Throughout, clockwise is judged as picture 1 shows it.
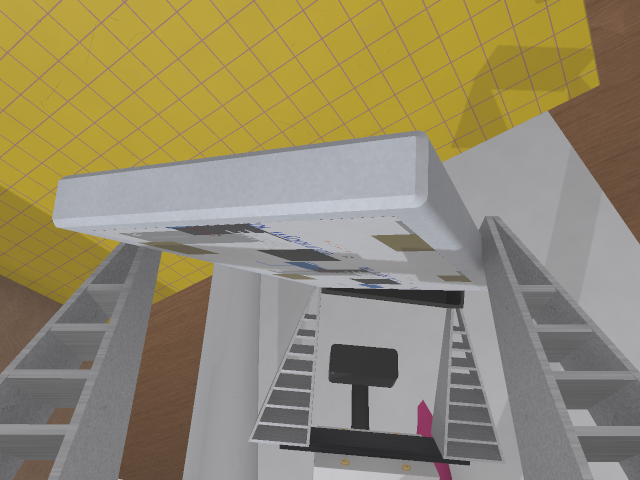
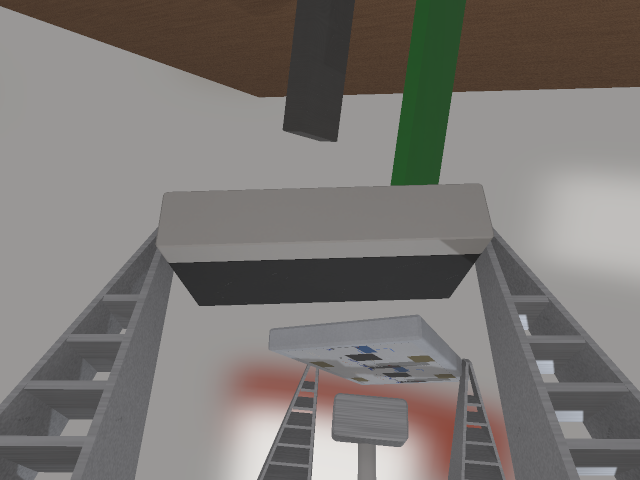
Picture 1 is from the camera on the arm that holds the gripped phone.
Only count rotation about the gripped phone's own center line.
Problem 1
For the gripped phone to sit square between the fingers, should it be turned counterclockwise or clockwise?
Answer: counterclockwise

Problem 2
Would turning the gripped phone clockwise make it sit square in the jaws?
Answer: no
